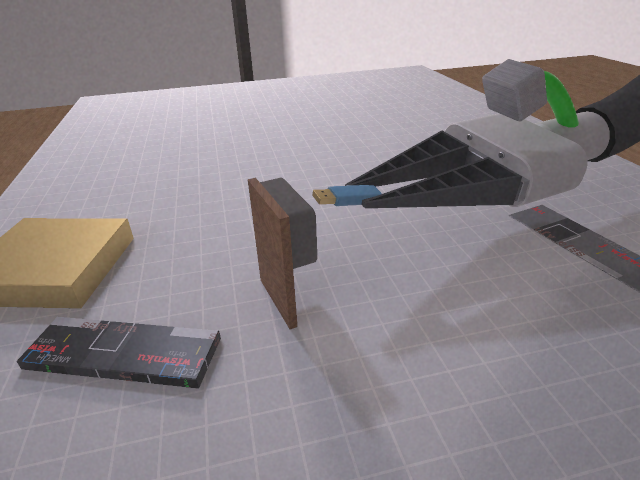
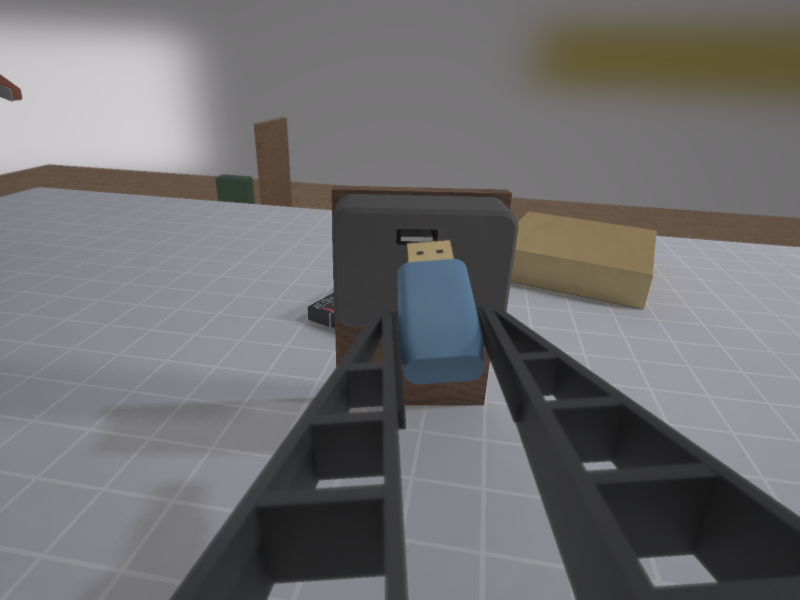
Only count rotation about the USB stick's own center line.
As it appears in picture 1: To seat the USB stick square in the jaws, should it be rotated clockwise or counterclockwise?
counterclockwise
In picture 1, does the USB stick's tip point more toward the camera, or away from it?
toward
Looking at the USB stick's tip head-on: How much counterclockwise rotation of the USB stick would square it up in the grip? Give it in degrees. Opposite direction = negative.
2.5
